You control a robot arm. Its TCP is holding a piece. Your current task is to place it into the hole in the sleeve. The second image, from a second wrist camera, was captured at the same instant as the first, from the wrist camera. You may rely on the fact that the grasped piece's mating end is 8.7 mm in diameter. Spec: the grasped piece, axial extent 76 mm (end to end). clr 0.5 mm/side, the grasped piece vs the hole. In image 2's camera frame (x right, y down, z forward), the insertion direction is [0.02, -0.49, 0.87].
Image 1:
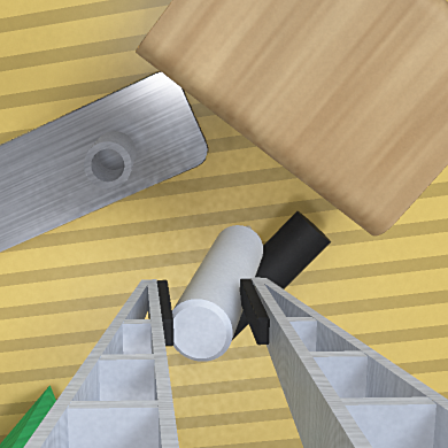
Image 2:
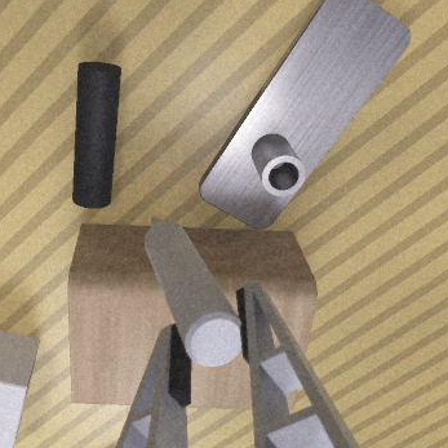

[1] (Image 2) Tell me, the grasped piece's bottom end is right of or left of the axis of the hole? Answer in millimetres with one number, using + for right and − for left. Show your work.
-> Tip at (154, 218), hole at (283, 176)
Gap along the axis ≈ 9.9 mm
Pushed straight in, it lands at (154, 205)
Its miss has a component of 132.7 px left
Scale that way ≈ 3.12 px/mm
Offset = 132.7 / 3.12 = 42.5 mm
Answer: -42.5

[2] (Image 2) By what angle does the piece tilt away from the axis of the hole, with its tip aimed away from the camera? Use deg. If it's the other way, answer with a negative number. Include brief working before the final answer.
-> If it were straight, the piece would be seen about 26° from end-on
It's seen about 21° from end-on
Its tail end leans 26 - 21 = 5° towards the camera, so its tip points away from the camera
Answer: +5
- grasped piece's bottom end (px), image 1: (248, 228)
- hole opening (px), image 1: (107, 165)
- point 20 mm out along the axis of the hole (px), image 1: (100, 178)
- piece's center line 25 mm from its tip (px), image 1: (236, 254)
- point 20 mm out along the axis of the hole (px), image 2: (297, 201)
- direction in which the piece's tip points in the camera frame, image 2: [-0.14, -0.37, 0.92]
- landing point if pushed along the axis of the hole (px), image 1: (245, 219)

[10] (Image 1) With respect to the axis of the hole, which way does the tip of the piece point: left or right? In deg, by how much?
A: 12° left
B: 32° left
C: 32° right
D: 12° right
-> D

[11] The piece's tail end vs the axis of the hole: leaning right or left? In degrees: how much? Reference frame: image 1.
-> 12° left
